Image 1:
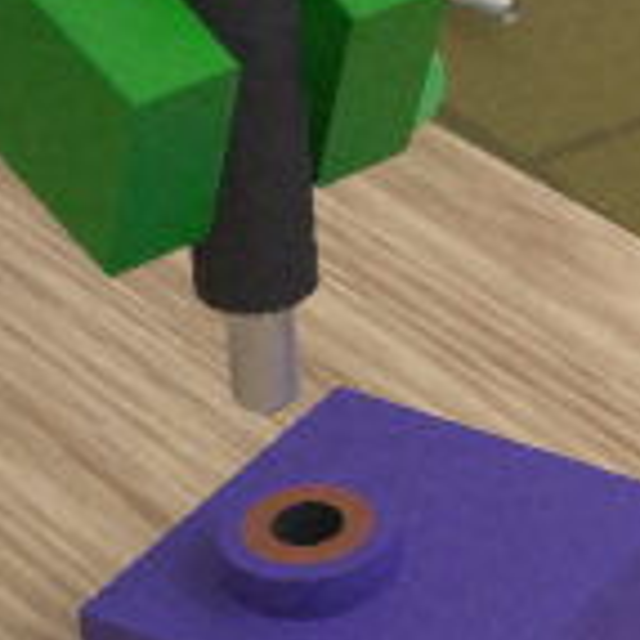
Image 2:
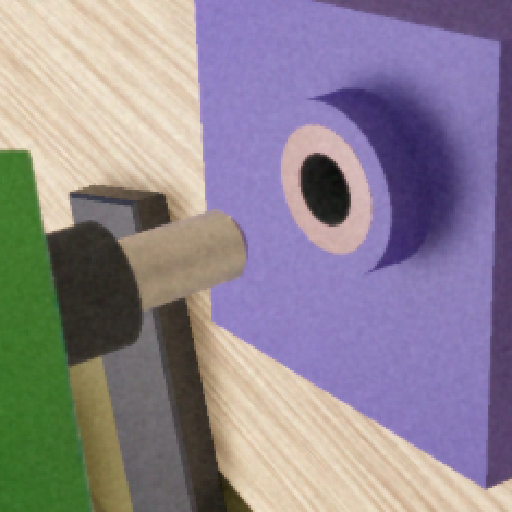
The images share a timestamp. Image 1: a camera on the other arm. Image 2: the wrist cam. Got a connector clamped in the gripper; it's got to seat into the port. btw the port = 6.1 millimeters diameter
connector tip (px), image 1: (267, 400)
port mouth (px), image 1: (307, 524)
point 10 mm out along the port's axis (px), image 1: (296, 423)
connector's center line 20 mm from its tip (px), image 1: (247, 181)
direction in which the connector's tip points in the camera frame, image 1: [-0.02, 0.85, 0.53]
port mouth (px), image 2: (324, 189)
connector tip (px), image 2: (233, 241)
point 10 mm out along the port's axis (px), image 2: (220, 222)
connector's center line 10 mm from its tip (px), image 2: (118, 279)
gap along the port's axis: 1.11 cm
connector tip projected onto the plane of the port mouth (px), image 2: (350, 203)
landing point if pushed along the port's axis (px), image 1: (280, 512)

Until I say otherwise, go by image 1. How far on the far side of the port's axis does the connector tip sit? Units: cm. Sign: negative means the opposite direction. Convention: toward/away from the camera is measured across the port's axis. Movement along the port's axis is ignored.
0.21

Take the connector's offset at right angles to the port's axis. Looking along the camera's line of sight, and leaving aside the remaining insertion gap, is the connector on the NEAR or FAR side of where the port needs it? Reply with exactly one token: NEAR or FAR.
FAR

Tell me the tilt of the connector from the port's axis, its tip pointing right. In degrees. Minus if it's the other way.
-1
